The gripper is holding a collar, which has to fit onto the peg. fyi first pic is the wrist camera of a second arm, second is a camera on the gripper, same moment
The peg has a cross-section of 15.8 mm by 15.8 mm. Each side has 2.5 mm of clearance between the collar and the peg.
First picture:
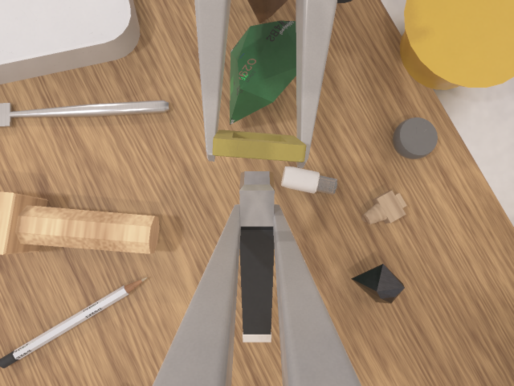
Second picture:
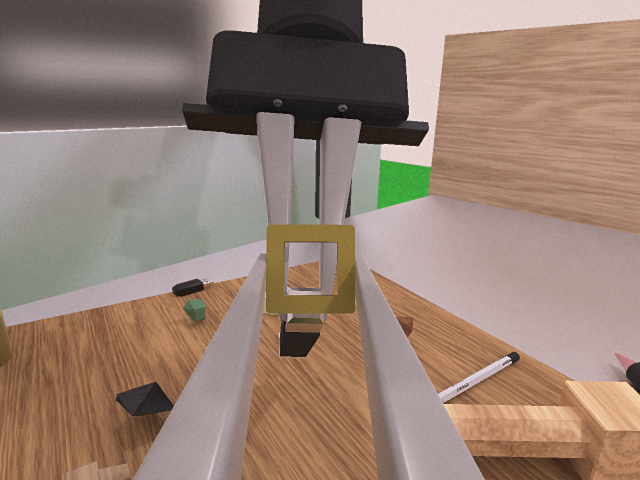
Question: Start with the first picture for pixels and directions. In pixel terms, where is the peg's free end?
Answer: (257, 177)

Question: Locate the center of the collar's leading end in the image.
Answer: (257, 152)

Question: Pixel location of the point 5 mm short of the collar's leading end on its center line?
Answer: (258, 139)

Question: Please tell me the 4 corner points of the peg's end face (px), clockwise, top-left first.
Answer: (244, 171), (269, 171), (270, 184), (243, 184)

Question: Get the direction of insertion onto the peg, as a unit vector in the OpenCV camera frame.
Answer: [0.00, 0.83, 0.56]

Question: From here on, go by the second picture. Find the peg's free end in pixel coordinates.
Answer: (306, 304)

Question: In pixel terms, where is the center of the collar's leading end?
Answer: (310, 268)

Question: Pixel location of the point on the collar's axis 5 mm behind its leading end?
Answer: (310, 268)

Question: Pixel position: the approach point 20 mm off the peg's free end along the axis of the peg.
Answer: (310, 292)

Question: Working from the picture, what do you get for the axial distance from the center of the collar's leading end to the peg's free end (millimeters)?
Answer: 18.4

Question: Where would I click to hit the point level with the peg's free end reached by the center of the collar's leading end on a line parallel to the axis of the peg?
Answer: (306, 281)

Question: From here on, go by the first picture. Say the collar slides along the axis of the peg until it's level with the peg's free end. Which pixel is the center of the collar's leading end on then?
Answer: (257, 189)

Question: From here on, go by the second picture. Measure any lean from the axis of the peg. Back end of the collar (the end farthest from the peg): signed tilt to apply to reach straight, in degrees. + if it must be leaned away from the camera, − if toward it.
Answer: 19°

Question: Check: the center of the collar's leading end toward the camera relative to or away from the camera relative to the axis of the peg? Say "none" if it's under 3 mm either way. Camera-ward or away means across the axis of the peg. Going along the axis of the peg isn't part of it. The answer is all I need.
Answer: Away
